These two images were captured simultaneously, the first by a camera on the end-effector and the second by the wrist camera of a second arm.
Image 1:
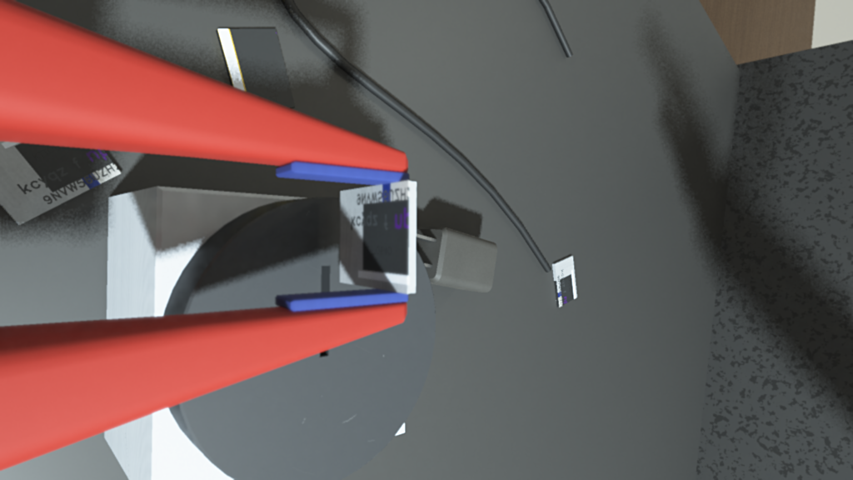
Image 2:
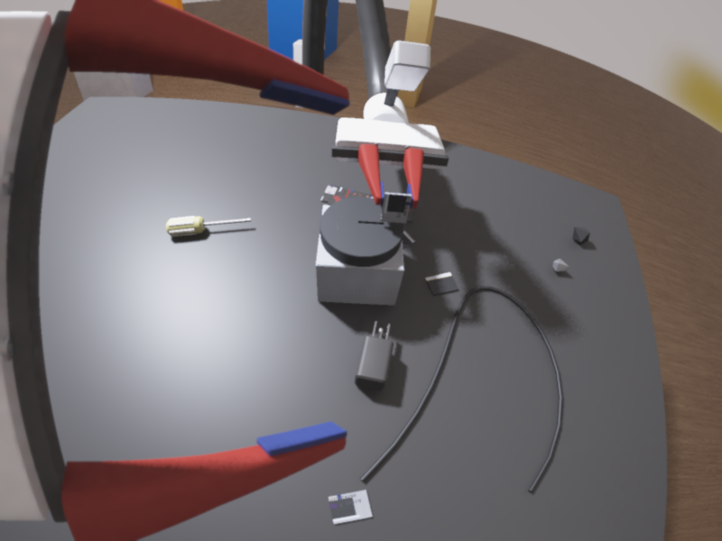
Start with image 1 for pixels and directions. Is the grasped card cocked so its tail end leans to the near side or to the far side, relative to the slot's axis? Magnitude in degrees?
6 deg to the near side
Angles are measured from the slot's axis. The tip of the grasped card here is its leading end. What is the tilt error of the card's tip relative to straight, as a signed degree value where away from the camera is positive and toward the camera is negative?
+6°
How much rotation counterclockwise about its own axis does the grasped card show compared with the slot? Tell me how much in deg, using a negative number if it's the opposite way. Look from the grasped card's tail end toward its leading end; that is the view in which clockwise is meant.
+1
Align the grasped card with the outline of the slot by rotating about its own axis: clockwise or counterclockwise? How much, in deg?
1 deg clockwise
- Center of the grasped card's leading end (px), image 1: (343, 236)
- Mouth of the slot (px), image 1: (324, 311)
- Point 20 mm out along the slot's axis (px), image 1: (368, 321)
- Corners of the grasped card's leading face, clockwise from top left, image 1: (340, 191), (347, 191), (346, 281), (339, 282)
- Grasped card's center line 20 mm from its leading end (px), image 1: (382, 237)
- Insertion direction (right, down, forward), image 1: [-0.68, -0.02, 0.74]
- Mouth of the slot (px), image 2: (371, 222)
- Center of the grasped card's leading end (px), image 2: (393, 221)
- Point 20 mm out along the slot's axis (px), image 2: (373, 207)
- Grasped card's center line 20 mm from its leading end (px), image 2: (396, 204)
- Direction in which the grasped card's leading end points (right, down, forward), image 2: [-0.08, 0.68, 0.73]
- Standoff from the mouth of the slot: 5.2 mm
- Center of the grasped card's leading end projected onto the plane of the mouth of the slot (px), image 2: (392, 225)
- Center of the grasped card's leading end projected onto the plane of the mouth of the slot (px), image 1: (332, 236)
